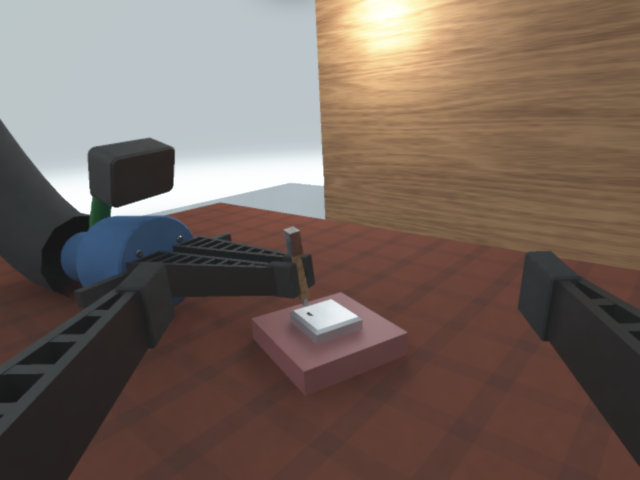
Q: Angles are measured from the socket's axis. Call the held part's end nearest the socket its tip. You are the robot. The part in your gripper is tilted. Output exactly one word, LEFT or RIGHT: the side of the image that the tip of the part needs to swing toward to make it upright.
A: LEFT

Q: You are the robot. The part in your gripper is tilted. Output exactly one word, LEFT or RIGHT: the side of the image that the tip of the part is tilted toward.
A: RIGHT

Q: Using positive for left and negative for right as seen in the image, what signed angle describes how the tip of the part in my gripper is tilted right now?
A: -5°

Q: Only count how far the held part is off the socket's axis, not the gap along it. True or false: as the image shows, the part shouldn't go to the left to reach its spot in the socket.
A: True

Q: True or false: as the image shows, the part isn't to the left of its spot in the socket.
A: False

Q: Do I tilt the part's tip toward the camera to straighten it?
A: Yes.

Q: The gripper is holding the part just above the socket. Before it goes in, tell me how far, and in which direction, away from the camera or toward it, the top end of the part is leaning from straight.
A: 8 degrees, toward the camera

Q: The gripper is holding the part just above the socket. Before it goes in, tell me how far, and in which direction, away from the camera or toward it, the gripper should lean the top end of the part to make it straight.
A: 8 degrees, away from the camera

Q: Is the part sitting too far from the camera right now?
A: No
